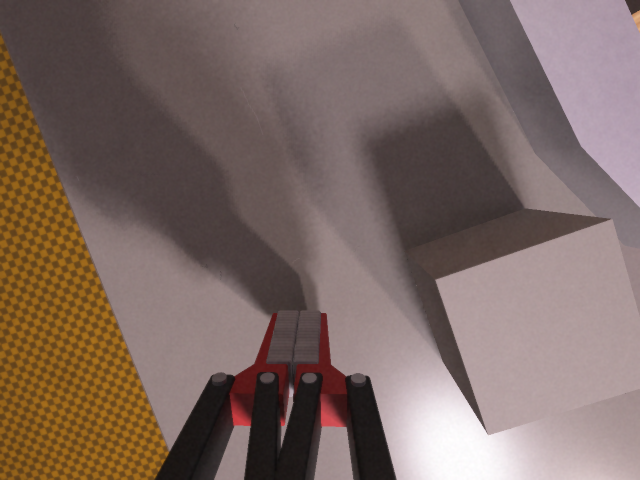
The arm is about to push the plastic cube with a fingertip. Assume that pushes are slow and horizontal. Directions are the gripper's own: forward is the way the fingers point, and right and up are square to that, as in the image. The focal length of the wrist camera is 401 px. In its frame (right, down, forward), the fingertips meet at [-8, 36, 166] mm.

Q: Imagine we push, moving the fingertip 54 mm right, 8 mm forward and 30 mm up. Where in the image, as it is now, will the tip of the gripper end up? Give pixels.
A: [432, 251]

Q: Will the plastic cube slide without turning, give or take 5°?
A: No.

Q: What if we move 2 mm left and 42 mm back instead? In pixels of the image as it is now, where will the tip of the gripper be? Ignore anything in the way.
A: [282, 401]

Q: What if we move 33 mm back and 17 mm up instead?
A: [290, 340]

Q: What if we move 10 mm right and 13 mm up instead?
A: [324, 299]

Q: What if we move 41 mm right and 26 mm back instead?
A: [410, 370]
